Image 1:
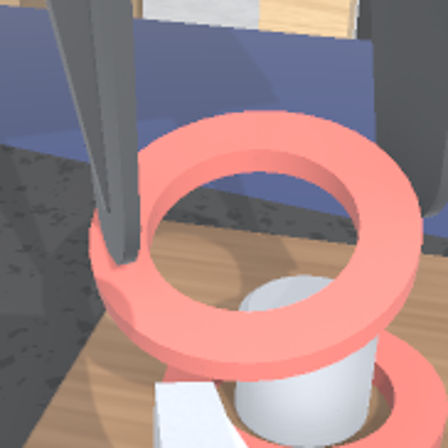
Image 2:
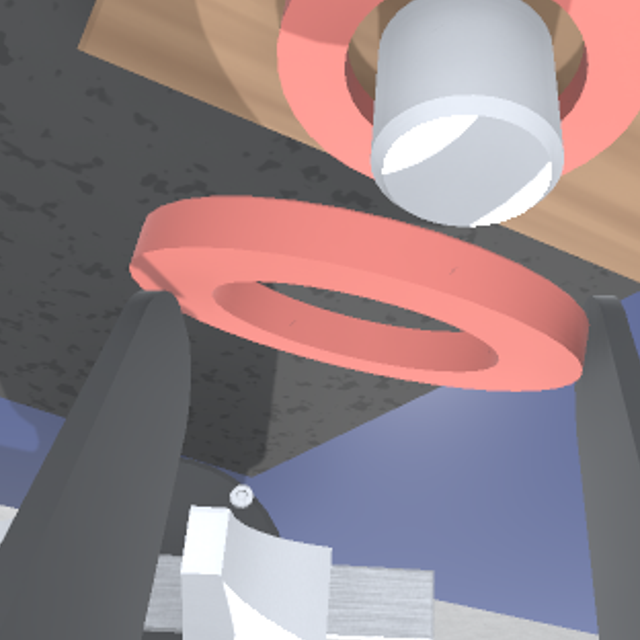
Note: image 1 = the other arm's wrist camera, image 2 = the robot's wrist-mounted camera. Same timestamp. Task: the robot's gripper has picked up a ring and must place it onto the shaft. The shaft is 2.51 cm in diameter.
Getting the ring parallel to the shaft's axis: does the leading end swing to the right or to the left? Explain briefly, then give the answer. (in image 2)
Leading end at (366, 288)
10 mm back along its center line: (346, 369)
If it were straight, that would be at (360, 362)
The difference has a component of 15.9 px to the left
At about 8.72 px/mm, that's 15.9 / 8.72 = 1.8 mm
Its back end leans asin(1.8 / 10) = 10° that way, so its leading end points to the right
Final answer: Left

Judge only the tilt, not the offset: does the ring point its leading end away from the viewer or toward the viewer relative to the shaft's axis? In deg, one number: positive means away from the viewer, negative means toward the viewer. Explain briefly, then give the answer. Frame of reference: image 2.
If it were straight, the ring would be seen about 57° from end-on
It's seen about 75° from end-on
Its back end leans 75 - 57 = 18° away from the viewer, so its leading end points toward the viewer
Final answer: -18

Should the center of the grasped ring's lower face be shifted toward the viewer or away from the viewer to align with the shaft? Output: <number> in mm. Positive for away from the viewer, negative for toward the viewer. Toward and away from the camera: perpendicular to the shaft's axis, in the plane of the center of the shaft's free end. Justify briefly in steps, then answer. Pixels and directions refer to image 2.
Image 2: leading end at (366, 288), shaft at (466, 175)
Image 1: leading end at (252, 247), shaft at (309, 307)
Let g be the gap along the axis, d the offset away from image 2's camera, and s the offset to the right in image 2
s ≈ -12.1 mm
In image 2 it looks 13.3 mm out along the axis: 0.76 g + 0.65 d + 0.05 s = 13.3
In image 1 it looks 9.3 mm out along the axis: 0.83 g - 0.51 d + 0.22 s = 9.3
Solving: g = 16.0 mm, d = 2.6 mm
Final answer: -2.6

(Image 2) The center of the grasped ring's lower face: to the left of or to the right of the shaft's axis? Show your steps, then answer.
Leading end at (366, 288), shaft at (466, 175)
Gap along the axis ≈ 16.0 mm
Pushed straight on, it lands at (373, 186)
Its miss has a component of 93.2 px to the left
Scale that way ≈ 7.69 px/mm
Offset = 93.2 / 7.69 = 12.1 mm
Final answer: Left
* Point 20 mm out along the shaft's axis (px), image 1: (317, 209)
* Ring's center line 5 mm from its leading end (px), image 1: (251, 227)
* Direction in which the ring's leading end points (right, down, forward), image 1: [0.15, 0.56, 0.82]
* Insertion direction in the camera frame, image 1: [0.03, 0.81, 0.59]
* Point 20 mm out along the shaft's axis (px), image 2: (468, 307)
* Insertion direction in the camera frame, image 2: [0.02, -0.80, 0.60]
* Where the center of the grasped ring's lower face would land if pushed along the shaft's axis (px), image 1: (249, 326)

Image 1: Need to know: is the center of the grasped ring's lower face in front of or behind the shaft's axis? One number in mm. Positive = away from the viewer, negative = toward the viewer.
-7.0

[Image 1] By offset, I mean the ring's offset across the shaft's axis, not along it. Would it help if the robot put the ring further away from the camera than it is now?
Yes
